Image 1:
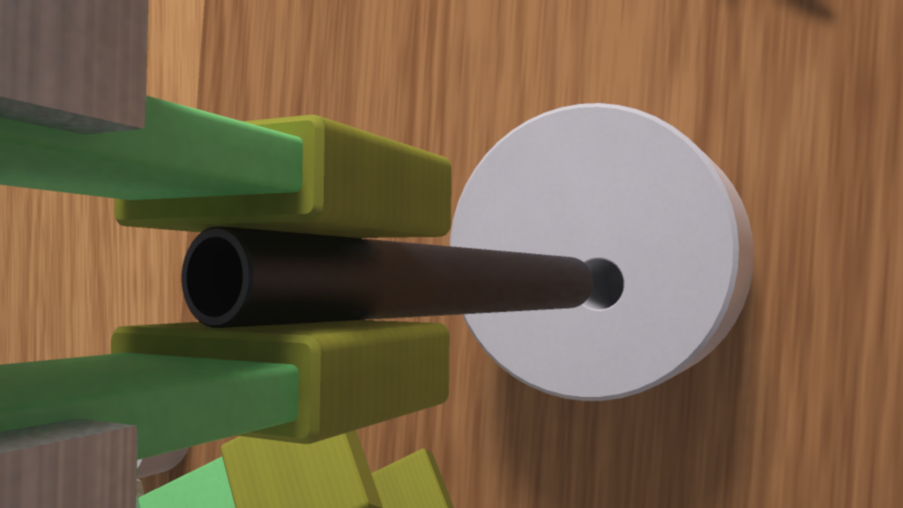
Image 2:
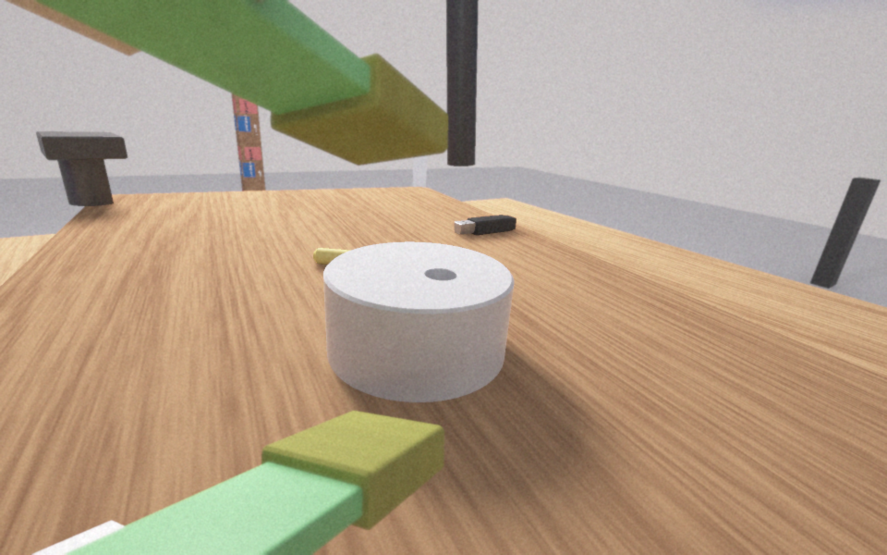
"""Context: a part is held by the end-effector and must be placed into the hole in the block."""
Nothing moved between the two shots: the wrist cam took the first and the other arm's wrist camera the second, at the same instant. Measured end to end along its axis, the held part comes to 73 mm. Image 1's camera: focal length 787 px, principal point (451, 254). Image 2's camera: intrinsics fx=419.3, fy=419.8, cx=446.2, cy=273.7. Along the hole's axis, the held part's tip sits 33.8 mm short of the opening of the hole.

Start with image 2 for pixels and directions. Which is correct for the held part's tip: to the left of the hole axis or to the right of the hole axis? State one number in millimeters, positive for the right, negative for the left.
4
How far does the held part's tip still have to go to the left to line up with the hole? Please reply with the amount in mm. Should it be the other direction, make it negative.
4
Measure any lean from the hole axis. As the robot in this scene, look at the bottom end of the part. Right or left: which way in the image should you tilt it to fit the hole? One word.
left
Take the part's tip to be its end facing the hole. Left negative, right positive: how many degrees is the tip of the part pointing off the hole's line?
4°
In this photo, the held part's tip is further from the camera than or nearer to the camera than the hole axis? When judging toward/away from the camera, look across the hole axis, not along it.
further
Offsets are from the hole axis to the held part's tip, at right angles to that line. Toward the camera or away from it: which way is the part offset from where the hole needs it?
Away
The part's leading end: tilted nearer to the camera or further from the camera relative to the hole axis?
further
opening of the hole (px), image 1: (598, 284)
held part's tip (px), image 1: (568, 282)
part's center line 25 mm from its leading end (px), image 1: (495, 281)
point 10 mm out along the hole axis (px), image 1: (583, 284)
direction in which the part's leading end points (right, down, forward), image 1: [0.52, 0.04, 0.86]
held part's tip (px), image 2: (461, 164)
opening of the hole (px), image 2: (441, 274)
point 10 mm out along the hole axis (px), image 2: (443, 243)
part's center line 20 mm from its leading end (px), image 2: (461, 89)
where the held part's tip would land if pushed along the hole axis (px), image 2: (453, 271)
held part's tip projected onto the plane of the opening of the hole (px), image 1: (622, 282)
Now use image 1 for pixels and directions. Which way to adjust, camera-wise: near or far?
Far.
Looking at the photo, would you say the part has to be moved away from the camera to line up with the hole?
Yes
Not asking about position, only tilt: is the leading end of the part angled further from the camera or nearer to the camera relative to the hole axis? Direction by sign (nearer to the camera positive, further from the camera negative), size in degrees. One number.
5
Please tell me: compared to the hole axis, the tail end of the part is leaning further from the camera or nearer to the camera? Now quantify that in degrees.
5 deg further
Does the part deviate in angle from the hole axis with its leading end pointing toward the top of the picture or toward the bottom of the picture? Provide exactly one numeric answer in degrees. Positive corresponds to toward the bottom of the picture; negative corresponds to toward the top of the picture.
0
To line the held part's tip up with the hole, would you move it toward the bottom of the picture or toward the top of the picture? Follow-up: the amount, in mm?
0 mm
